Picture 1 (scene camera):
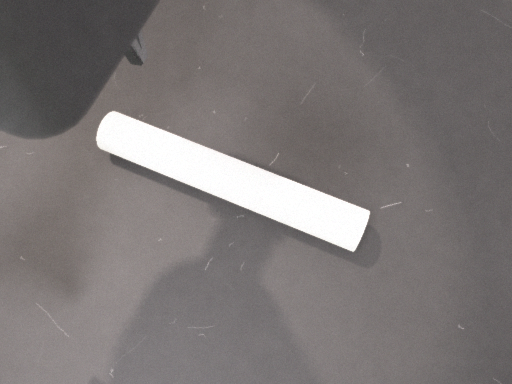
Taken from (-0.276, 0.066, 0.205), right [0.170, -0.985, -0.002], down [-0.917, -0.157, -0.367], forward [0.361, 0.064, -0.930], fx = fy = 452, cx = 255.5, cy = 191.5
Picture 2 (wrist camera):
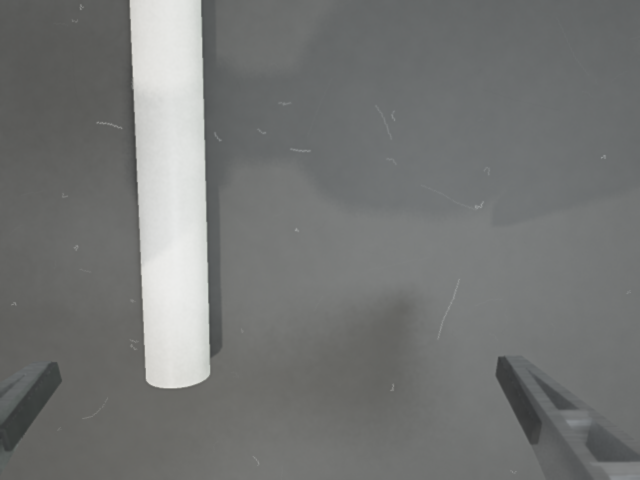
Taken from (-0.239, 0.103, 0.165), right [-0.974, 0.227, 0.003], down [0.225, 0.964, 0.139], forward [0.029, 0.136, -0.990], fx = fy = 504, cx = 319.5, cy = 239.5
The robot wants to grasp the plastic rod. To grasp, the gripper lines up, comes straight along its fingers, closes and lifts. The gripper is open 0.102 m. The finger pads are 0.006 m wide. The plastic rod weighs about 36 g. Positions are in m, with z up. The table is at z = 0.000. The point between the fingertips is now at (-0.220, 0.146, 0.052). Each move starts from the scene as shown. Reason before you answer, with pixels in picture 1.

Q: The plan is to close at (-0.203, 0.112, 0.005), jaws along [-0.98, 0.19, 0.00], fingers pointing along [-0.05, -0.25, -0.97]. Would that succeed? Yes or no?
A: Open fingertips: (141, 289) and (228, 103)
Their height above the table: 0.005 m
Way in: clear.
The fingers overlap it by 0.016 m from their tips.
Width at the pads: 0.019 m
Once gripped, the pads press on it head-on.
Weight: about 36 g
Center of mass: (229, 178)
The pads can hold that.
Answer: Yes

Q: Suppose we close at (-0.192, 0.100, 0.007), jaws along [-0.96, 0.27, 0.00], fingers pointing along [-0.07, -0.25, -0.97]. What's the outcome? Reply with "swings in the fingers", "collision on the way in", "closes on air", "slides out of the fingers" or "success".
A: Open fingertips: (164, 266) and (261, 90)
Their height above the table: 0.007 m
Way in: clear.
The fingers overlap it by 0.014 m from their tips.
Width at the pads: 0.019 m
Once gripped, the pads press on it head-on.
Weight: about 36 g
Center of mass: (229, 178)
The pads can hold that.
Answer: success

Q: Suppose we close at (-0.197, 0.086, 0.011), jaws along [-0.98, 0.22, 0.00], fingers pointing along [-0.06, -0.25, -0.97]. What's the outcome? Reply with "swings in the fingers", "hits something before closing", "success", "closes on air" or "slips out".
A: Open fingertips: (196, 284) and (282, 96)
Their height above the table: 0.011 m
Way in: clear.
The fingers overlap it by 0.010 m from their tips.
Width at the pads: 0.019 m
Once gripped, the pads press on it about 5° from head-on.
Weight: about 36 g
Center of mass: (229, 178)
The pads can hold that.
Answer: success
